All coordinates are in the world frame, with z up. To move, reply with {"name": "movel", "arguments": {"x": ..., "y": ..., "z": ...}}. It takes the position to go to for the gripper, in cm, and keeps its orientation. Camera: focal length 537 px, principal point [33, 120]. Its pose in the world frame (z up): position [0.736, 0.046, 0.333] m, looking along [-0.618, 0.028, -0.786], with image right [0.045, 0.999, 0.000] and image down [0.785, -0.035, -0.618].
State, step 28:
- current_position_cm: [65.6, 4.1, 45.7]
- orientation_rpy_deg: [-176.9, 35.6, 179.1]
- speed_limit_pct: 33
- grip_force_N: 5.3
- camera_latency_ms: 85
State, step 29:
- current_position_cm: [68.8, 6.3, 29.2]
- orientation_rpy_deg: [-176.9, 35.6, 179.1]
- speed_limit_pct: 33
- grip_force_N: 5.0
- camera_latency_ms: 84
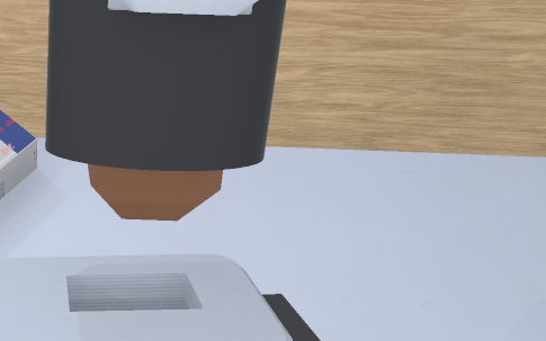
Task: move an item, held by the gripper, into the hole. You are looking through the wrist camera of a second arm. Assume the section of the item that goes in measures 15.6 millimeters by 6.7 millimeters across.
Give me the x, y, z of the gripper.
[68.8, 6.3, 29.2]

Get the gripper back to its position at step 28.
{"name": "movel", "arguments": {"x": 65.6, "y": 4.1, "z": 45.7}}
